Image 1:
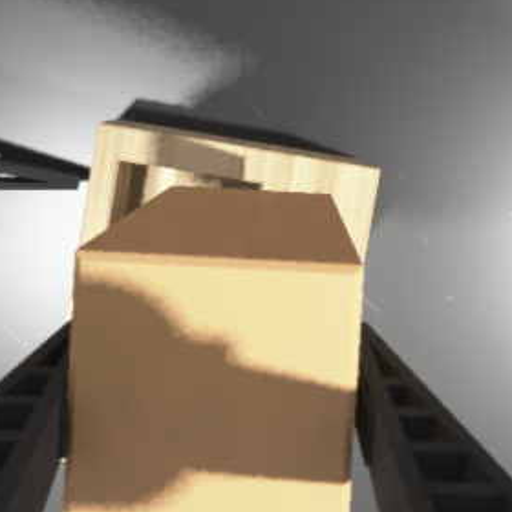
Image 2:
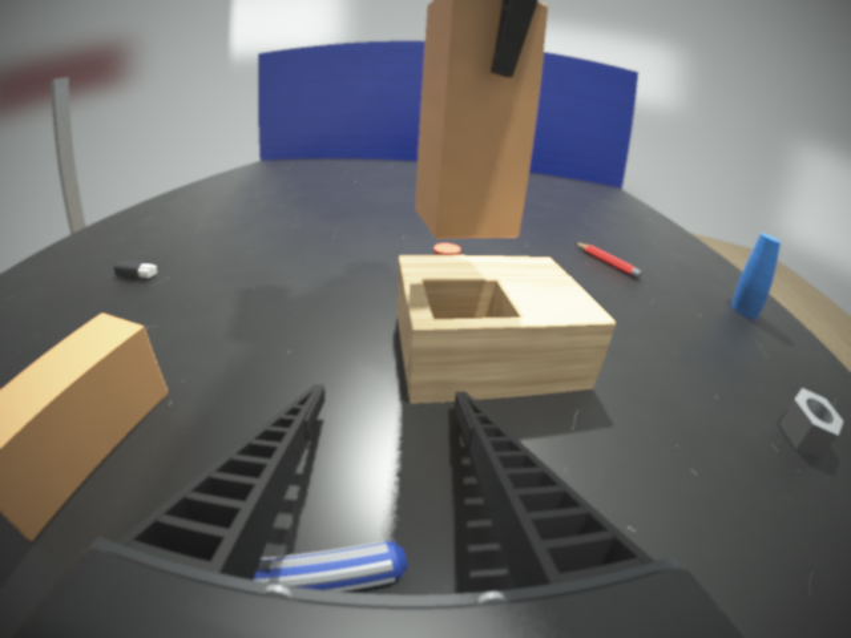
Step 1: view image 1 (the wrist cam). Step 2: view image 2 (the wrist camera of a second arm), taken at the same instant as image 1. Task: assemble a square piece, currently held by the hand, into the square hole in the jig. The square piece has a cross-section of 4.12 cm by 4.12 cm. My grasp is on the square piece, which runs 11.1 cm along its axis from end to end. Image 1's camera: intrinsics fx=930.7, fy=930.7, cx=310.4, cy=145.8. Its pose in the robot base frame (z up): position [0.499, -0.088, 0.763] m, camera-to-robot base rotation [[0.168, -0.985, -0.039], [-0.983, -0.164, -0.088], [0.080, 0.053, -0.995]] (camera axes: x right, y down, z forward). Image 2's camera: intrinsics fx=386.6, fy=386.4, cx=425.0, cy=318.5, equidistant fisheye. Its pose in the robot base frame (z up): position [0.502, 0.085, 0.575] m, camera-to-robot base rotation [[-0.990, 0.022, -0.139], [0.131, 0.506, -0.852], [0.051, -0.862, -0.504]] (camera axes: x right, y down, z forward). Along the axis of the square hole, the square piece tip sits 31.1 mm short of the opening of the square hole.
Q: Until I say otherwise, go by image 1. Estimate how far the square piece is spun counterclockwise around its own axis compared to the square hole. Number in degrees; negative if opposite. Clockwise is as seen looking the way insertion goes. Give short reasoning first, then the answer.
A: Across its tip, its midline runs from (173, 263) to (321, 271)
Matched to the square hole, that would run from (173, 255) to (320, 279)
So it's rolled about 6° counterclockwise
Answer: 6
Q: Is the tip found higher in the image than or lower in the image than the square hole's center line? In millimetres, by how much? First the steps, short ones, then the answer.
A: Tip at (247, 267), square hole at (178, 242)
Gap along the axis ≈ 31.1 mm
Pushed straight in, it lands at (246, 248)
Its miss has a component of 7.2 px down in the image
Scale that way ≈ 3.38 px/mm
Offset = 7.2 / 3.38 = 2.1 mm
Answer: Lower, 2.1 mm
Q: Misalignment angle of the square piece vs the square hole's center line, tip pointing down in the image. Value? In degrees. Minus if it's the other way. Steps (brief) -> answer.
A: Tip at (247, 267)
50 mm back along its center line: (236, 309)
If it were straight, that would be at (250, 311)
The difference has a component of 2.3 px up in the image
At about 4.76 px/mm, that's 2.3 / 4.76 = 0.5 mm
Its tail end leans asin(0.5 / 50) = 1° that way, so its tip points down in the image
Answer: 1
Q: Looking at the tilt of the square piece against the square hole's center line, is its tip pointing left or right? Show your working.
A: Tip at (247, 267)
50 mm back along its center line: (236, 309)
If it were straight, that would be at (250, 311)
The difference has a component of 14.1 px left
At about 4.83 px/mm, that's 14.1 / 4.83 = 2.9 mm
Its tail end leans asin(2.9 / 50) = 3° that way, so its tip points right
Answer: Right
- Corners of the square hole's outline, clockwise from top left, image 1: (119, 160), (260, 183), (237, 321), (96, 300)
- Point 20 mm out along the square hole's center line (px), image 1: (174, 253)
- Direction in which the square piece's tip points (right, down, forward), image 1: [-0.02, -0.04, 1.00]
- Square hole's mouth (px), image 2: (469, 296)
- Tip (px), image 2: (463, 223)
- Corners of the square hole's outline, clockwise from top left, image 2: (422, 278), (497, 278), (522, 316), (433, 318)
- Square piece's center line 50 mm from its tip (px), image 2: (473, 124)
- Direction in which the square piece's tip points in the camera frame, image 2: [-0.06, 0.83, 0.55]
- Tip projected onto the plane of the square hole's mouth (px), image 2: (458, 279)
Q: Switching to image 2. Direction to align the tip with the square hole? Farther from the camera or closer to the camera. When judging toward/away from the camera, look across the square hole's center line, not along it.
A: Closer
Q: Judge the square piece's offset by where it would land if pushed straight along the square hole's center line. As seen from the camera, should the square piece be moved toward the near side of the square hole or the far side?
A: near
